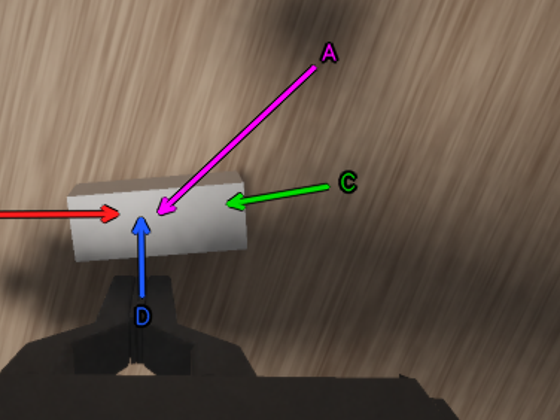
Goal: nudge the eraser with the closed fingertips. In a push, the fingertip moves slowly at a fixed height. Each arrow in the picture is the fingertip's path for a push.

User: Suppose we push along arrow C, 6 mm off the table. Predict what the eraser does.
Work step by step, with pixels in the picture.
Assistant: The push goes from (327, 186) to (229, 203).
In the picture, it goes mostly left.
The center of mass is at (158, 215).
The push's line passes through the center of mass.
Pushing left, through the center of mass, slides it with almost no turn.
Answer: It slides along with almost no turn.
